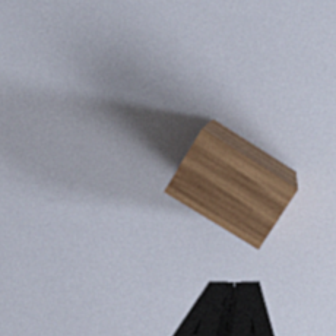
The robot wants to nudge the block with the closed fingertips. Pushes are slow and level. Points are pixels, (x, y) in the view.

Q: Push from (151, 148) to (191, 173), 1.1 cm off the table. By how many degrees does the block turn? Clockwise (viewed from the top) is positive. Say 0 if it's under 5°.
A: -21
